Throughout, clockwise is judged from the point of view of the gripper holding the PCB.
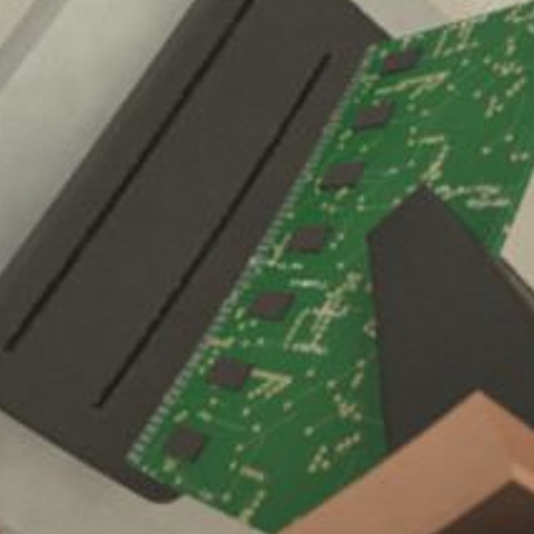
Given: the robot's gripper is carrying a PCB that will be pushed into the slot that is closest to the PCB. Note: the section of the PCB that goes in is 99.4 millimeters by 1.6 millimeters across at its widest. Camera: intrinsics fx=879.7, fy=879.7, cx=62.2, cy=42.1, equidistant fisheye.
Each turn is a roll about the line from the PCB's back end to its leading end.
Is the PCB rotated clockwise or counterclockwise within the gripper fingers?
clockwise
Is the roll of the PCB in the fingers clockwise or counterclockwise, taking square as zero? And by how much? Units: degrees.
clockwise, 4 deg
